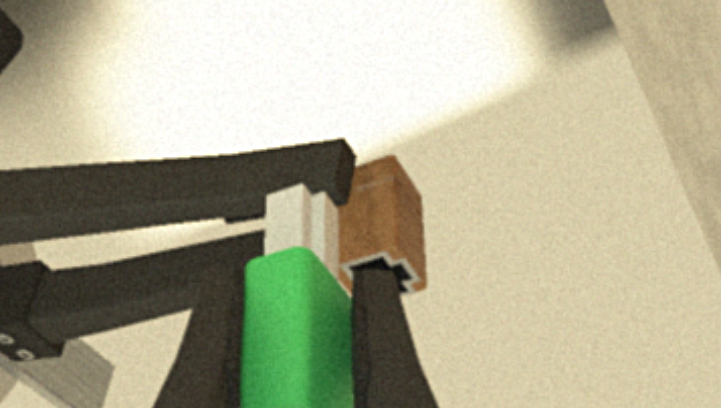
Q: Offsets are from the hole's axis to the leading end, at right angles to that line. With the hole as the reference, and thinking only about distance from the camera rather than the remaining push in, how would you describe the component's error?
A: Closer to the camera than the target
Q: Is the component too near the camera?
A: Yes
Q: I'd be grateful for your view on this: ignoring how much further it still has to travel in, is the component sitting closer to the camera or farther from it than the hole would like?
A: closer
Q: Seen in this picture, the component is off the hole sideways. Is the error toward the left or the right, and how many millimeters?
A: Toward the left, 13.6 mm
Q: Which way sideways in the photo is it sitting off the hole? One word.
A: left
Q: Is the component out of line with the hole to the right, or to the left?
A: left
